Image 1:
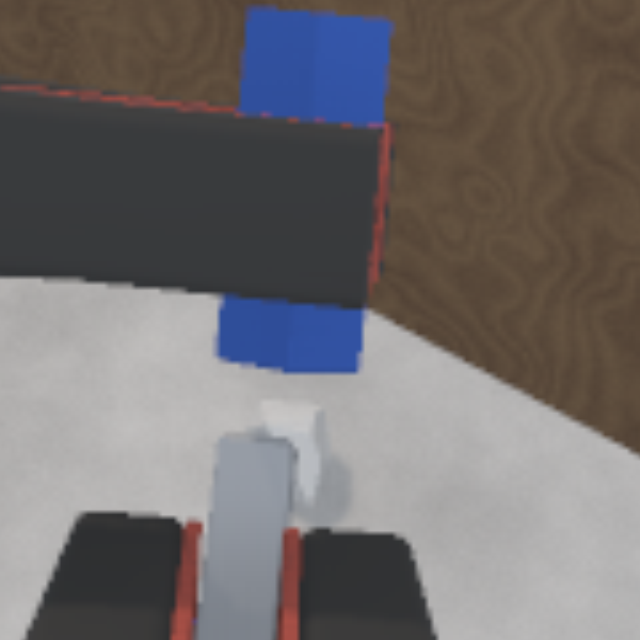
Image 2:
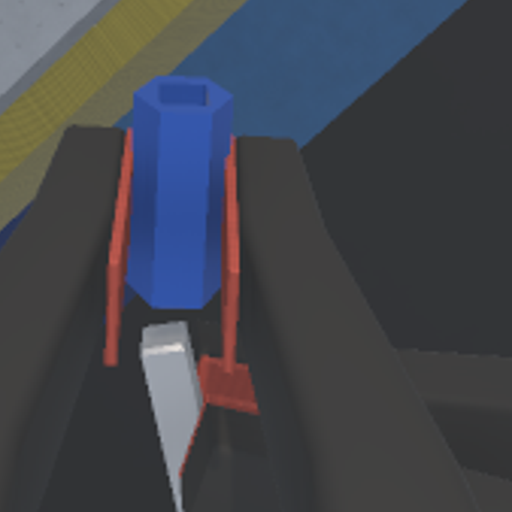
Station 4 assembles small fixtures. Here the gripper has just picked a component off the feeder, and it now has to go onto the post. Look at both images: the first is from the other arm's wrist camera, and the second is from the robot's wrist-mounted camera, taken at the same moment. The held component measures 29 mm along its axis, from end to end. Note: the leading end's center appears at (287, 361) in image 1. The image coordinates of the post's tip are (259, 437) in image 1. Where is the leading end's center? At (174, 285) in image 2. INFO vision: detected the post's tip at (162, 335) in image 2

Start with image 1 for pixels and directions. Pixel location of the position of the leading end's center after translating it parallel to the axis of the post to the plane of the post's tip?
(279, 437)
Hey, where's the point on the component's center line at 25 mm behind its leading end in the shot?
(315, 62)
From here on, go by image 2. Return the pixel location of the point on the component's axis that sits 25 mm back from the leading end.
(182, 121)
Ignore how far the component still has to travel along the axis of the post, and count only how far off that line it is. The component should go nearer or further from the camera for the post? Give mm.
Nearer, 1.4 mm.
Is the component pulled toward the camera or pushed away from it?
pushed
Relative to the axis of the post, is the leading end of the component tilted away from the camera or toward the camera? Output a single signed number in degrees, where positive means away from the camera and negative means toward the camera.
+2
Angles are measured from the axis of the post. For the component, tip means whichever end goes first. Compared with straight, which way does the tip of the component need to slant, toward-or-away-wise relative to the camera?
Toward the camera
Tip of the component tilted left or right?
Left
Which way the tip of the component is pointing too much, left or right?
It points too much to the left.
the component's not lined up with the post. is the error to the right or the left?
to the right
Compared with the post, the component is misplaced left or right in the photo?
Right
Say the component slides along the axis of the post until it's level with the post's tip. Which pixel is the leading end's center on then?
(183, 324)
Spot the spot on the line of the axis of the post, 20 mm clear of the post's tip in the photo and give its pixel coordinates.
(133, 207)
